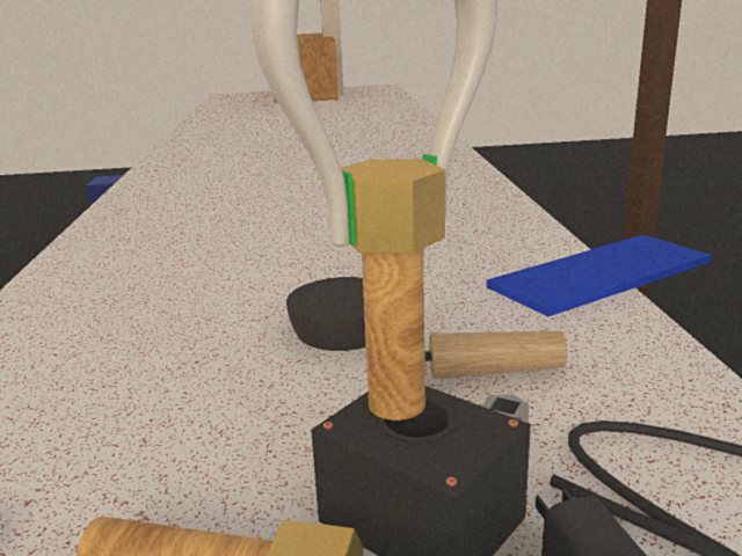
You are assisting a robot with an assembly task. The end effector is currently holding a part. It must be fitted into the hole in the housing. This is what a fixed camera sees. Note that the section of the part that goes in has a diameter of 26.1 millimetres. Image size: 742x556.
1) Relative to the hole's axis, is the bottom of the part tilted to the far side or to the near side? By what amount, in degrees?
0.0 degrees
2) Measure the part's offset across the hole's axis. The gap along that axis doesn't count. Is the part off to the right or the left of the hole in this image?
The left
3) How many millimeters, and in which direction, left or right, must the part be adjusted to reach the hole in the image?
9 mm, right
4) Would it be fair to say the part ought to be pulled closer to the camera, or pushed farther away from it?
pulled
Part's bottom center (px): (396, 403)
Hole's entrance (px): (416, 418)
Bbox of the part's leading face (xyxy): [368, 389, 425, 419]
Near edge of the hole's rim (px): (417, 437)
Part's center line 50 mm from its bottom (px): (394, 305)
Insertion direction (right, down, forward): [0.04, 0.93, 0.37]
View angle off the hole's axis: 56.7 degrees
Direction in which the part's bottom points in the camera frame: [0.04, 0.93, 0.37]
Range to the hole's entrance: 31.5 cm
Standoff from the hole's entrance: 0 mm
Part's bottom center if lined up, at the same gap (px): (416, 417)
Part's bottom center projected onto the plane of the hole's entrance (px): (397, 404)
